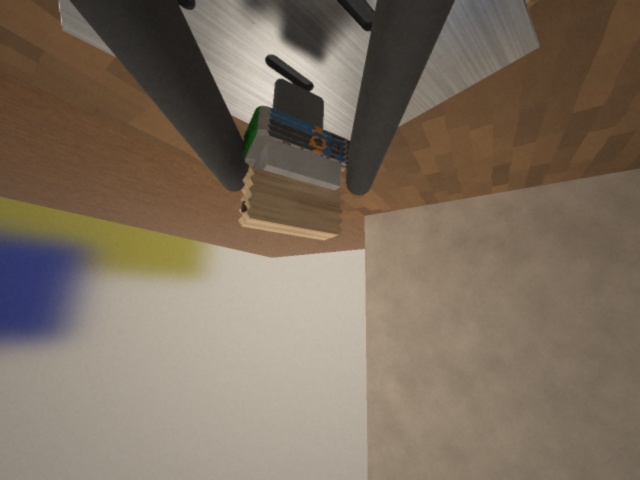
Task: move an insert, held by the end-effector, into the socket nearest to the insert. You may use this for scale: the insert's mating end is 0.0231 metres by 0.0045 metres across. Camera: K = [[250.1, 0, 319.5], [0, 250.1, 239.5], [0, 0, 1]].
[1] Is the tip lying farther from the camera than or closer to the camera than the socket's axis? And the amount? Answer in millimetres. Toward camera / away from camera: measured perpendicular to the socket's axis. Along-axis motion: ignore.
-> closer, 3.1 mm

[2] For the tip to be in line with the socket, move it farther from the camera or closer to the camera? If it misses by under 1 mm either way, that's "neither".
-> farther

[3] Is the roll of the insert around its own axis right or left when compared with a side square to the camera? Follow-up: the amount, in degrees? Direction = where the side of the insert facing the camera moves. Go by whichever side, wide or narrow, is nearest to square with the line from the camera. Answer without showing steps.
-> right, 23°

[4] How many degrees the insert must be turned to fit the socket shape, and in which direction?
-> 11° clockwise

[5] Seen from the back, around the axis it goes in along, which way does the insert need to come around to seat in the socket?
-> Clockwise

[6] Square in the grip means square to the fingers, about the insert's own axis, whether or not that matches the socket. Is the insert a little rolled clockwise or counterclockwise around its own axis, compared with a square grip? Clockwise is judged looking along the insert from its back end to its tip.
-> clockwise

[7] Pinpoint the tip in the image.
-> x=300, y=91

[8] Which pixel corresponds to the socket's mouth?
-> x=290, y=74

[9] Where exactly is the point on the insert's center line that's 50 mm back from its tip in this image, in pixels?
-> x=294, y=199

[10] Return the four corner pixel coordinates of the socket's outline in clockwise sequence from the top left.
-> x=270, y=53, x=314, y=85, x=307, y=92, x=264, y=62

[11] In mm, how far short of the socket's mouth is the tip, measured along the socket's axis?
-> 11.6 mm

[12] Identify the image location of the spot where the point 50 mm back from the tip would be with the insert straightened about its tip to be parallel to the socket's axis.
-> x=294, y=199

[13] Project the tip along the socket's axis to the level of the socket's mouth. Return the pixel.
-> x=301, y=70
